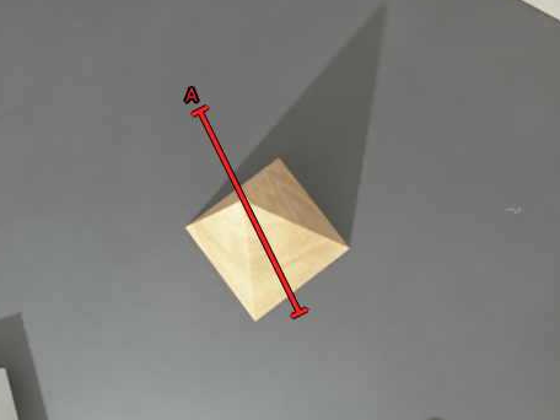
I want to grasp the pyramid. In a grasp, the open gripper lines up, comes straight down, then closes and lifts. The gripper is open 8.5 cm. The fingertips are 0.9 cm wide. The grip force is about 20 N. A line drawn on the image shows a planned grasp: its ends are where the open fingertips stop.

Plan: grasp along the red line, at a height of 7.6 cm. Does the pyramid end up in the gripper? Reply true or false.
true
